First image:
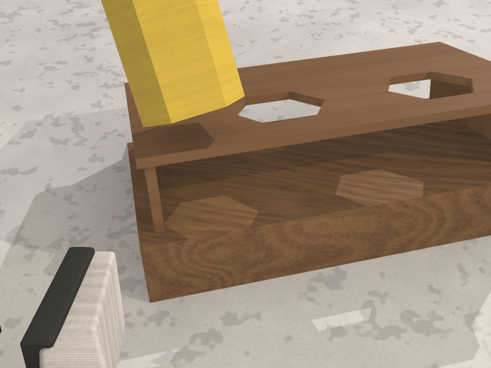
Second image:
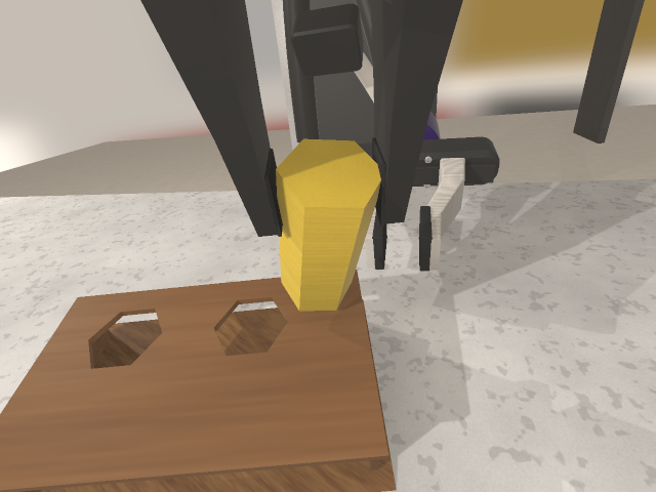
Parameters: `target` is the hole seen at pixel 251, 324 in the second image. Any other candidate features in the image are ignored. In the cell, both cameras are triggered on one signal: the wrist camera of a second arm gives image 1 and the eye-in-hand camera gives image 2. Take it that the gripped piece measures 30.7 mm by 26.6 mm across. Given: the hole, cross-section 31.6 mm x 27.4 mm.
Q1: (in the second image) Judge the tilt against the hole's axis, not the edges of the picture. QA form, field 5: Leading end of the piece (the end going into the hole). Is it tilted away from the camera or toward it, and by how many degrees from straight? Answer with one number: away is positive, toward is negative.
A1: 16.3°
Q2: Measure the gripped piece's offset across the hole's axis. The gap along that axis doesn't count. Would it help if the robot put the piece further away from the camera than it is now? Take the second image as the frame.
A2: No
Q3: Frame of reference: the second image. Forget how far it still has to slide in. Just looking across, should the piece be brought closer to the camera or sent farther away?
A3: closer
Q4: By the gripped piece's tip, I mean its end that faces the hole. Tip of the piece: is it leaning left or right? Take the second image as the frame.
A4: Left.
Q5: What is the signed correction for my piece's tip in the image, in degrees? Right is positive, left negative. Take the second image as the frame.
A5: 5.3°
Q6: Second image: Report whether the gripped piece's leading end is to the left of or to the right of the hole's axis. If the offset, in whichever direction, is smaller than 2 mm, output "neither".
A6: Right
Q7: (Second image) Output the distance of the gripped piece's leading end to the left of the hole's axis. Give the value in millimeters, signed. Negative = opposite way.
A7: -31.3
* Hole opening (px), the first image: (278, 106)
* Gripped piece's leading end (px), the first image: (194, 111)
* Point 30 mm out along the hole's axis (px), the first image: (274, 11)
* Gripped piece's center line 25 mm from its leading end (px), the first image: (167, 25)
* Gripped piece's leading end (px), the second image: (316, 282)
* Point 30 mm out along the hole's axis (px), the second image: (231, 275)
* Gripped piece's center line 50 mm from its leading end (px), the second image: (326, 206)
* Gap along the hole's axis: 7.0 mm
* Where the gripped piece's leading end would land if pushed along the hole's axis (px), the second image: (318, 292)
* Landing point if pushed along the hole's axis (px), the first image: (197, 134)
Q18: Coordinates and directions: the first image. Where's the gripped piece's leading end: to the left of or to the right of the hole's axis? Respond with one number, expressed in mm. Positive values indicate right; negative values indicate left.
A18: -25.7
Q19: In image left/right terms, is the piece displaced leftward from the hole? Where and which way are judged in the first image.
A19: Yes
